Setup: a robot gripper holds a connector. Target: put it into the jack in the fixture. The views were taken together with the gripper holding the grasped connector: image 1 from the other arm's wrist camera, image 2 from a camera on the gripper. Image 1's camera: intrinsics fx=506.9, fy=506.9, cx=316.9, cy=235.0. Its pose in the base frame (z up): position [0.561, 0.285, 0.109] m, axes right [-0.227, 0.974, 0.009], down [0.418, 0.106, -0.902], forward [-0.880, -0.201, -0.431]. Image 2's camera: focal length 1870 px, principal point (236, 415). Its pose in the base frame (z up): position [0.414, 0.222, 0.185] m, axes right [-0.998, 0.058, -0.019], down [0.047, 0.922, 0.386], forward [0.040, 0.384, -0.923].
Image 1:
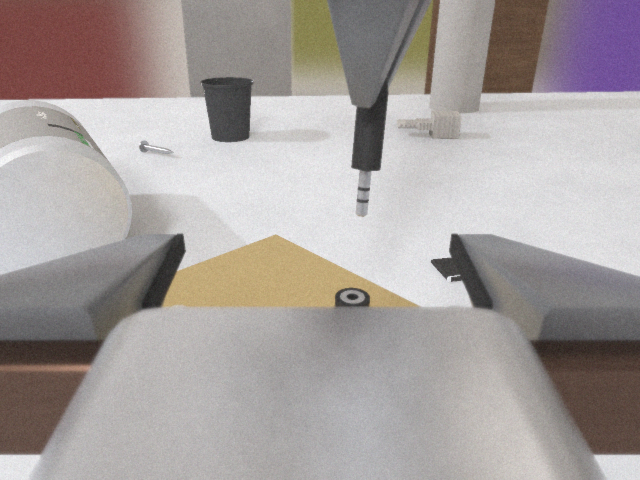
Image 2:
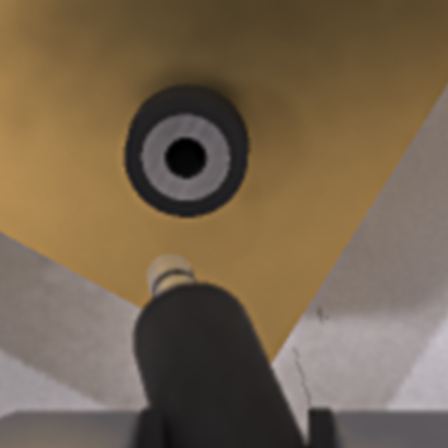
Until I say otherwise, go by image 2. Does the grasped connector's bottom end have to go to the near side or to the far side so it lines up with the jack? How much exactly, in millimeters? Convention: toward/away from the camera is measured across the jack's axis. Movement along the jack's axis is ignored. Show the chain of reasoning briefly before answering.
Image 2: tip at (169, 273), jack at (185, 157)
Image 1: tip at (361, 215), jack at (352, 296)
Let g be the gap along the axis, d the offset away from image 2's camera, and s the offset to the right in image 2
s ≈ 0.2 mm
In image 2 it looks 8.8 mm out along the axis: 0.26 g + 0.97 d = 8.8
In image 1 it looks 23.8 mm out along the axis: 0.85 g - 0.19 d + 0.5 s = 23.8
Solving: g = 28.2 mm, d = 1.5 mm
So: 1.5 mm to the near side
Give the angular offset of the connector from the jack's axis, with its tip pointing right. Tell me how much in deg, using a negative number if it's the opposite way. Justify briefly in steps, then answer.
Tip at (169, 273)
30 mm back along its center line: (226, 431)
If it were straight, that would be at (143, 427)
The difference has a component of 82.3 px right
At about 16.23 px/mm, that's 82.3 / 16.23 = 5.1 mm
Its back end leans asin(5.1 / 30) = 10° that way, so its tip points left
So: -10
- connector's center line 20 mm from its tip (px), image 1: (367, 147)
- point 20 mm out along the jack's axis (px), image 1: (355, 240)
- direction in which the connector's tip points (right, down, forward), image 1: [-0.07, 0.96, 0.28]
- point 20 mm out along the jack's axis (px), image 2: (174, 222)
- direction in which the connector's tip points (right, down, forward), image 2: [-0.15, -0.39, 0.91]
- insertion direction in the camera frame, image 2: [0.02, -0.39, 0.92]
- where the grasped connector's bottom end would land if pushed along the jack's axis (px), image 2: (185, 174)
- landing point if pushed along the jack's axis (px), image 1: (357, 297)
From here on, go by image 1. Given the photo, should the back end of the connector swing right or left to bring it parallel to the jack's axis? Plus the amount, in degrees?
3° left
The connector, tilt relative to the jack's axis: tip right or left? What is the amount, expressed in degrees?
3° left
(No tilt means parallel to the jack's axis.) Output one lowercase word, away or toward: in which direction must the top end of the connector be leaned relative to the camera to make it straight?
toward
